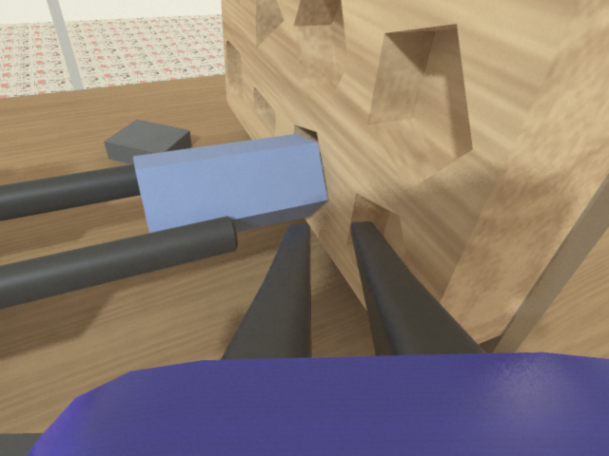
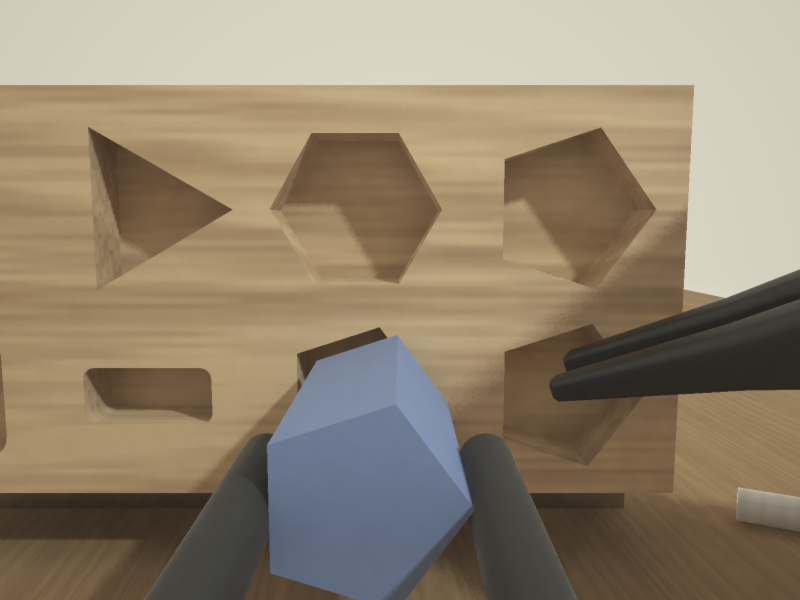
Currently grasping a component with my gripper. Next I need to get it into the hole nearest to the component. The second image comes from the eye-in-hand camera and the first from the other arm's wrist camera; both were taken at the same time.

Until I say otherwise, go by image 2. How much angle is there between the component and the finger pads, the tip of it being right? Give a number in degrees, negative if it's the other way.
0

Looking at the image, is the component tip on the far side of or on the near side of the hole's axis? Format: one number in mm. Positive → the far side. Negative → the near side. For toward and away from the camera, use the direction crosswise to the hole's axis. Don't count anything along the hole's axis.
0.2

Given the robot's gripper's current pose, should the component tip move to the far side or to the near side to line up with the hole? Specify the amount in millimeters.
0.2 mm to the near side

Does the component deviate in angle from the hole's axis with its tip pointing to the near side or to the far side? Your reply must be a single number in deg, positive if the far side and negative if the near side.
0

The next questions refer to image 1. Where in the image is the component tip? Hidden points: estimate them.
(307, 174)

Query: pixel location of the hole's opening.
(306, 165)

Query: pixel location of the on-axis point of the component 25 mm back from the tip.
(247, 185)

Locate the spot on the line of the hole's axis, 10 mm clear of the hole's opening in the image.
(284, 169)

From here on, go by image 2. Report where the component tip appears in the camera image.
(375, 402)

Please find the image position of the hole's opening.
(357, 396)

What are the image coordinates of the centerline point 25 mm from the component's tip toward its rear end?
(371, 433)

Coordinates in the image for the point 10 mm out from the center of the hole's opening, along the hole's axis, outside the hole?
(354, 407)

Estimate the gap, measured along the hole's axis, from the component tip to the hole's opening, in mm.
1.6

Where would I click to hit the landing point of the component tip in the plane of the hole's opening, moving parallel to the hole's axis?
(375, 400)

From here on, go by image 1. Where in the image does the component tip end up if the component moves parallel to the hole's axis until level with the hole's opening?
(311, 173)

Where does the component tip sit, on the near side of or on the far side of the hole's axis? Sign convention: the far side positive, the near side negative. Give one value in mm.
-3.3

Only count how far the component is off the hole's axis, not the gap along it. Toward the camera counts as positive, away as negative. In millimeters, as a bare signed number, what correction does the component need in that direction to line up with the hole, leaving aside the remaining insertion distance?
-3.3
